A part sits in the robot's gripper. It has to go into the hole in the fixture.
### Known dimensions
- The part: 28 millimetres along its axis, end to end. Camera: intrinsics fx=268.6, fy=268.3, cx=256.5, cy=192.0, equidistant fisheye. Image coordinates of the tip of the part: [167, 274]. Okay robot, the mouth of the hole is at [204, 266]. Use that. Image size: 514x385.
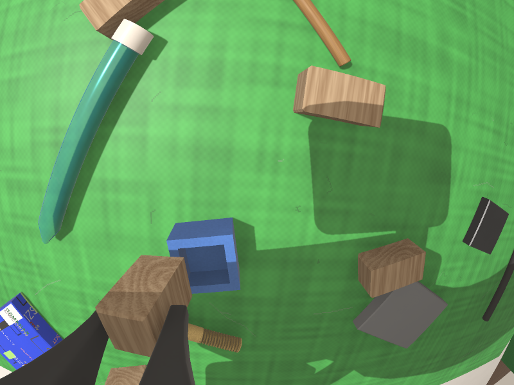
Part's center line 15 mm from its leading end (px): [148, 303]
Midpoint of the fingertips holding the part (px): [143, 309]
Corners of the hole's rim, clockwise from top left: [177, 248], [223, 244], [230, 283], [186, 286]
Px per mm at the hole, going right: 2.9
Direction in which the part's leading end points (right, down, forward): [0.09, -0.30, 0.95]

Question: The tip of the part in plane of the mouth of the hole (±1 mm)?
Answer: No
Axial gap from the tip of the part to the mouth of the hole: 0.0079 m
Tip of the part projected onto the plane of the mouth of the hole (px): [172, 262]
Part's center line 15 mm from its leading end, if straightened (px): [156, 303]

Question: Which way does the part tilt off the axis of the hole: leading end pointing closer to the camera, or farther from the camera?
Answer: Closer

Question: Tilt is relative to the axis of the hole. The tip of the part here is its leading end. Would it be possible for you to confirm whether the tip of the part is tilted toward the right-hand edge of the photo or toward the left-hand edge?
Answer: It is tilted toward the right-hand edge.

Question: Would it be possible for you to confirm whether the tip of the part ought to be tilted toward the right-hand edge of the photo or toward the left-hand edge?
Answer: It ought to be tilted toward the left-hand edge.

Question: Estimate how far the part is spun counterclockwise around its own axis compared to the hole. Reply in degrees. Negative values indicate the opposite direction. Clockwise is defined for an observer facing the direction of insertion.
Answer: -2
